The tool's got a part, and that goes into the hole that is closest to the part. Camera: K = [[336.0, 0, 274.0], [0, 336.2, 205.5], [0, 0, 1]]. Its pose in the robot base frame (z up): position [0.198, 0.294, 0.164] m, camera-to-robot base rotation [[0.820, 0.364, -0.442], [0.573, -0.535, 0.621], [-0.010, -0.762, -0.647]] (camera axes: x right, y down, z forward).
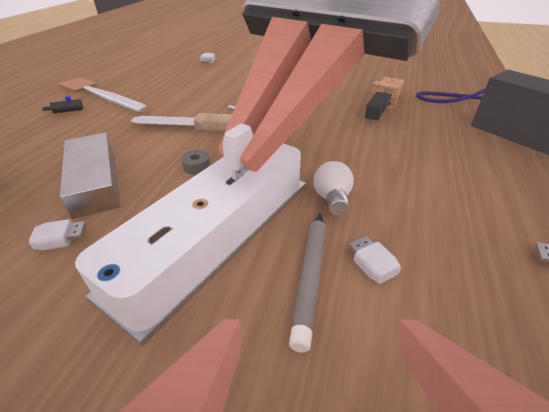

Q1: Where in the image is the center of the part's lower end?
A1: [240, 173]
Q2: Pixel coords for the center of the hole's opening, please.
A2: [233, 178]
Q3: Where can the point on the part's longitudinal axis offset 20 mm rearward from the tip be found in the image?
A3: [238, 146]
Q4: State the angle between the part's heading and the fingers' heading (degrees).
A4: 60
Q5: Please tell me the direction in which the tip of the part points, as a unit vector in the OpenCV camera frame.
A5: [-0.03, 0.75, 0.66]
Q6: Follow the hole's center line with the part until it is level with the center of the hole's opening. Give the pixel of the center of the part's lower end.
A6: [241, 184]
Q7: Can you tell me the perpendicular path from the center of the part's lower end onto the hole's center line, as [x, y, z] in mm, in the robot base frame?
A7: [-8.4, 2.8, 0.0]
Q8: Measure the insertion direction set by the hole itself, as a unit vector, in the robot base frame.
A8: [0.00, 0.00, -1.00]
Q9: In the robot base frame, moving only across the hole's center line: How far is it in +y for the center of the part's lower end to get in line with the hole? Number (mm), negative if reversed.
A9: +2.8
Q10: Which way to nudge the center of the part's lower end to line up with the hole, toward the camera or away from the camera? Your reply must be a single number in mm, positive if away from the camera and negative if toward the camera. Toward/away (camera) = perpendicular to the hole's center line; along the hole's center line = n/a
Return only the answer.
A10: +7.7
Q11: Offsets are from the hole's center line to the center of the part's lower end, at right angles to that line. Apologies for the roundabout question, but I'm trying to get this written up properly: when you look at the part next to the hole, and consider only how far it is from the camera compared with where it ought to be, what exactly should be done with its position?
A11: Move it farther from the camera
